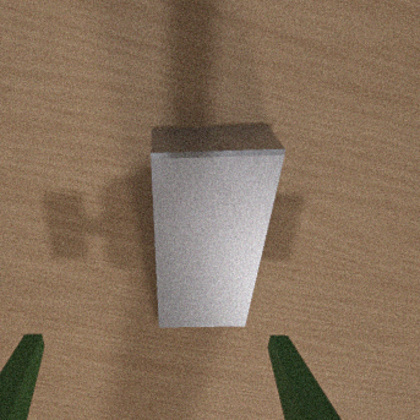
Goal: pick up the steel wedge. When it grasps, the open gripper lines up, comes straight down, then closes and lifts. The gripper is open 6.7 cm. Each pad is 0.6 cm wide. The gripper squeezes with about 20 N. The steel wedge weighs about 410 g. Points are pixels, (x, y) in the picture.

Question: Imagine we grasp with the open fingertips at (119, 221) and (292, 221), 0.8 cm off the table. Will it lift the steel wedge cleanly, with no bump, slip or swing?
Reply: Yes.
